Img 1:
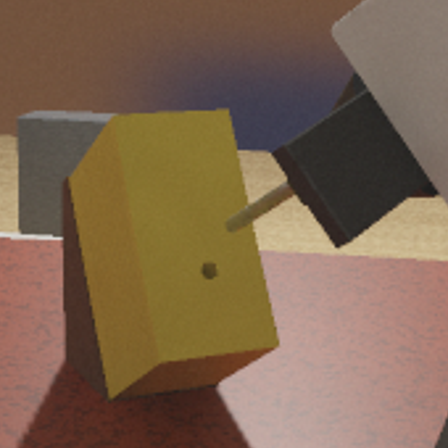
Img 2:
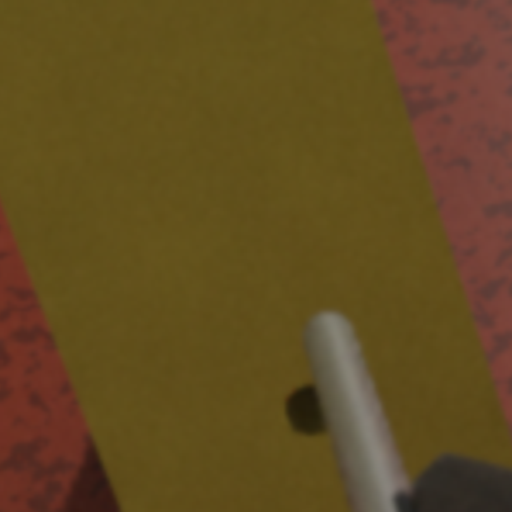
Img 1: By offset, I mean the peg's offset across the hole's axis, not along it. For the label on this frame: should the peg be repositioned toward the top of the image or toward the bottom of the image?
Bottom

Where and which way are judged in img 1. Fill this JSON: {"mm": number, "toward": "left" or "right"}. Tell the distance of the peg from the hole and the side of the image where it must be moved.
{"mm": 2, "toward": "left"}

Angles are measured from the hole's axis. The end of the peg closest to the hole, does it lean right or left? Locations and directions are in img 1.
It leans left.

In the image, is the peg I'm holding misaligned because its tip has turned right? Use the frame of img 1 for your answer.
No

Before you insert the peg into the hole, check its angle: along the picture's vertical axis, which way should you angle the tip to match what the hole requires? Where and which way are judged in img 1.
Down

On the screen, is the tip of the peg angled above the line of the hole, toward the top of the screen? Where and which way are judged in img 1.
Yes
